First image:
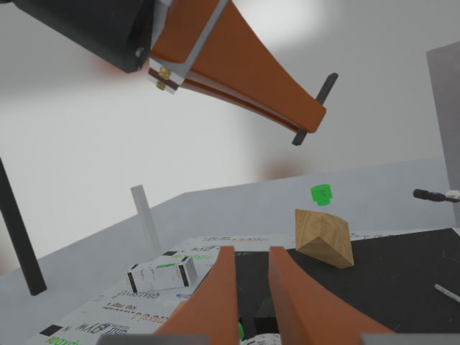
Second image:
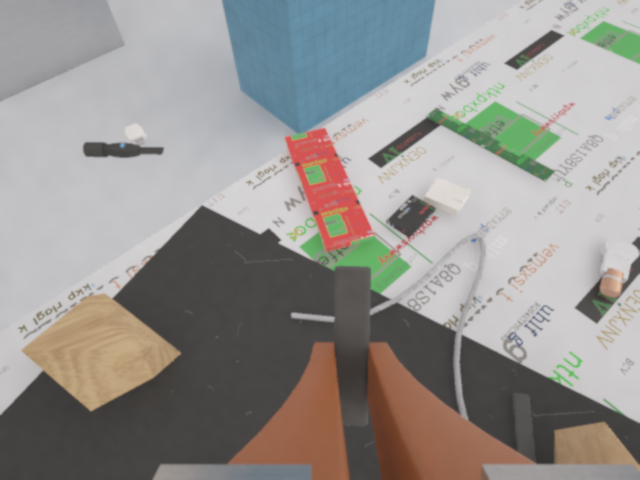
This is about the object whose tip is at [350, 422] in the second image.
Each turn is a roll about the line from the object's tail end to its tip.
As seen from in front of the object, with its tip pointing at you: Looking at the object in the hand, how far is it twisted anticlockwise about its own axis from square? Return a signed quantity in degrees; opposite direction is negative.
8
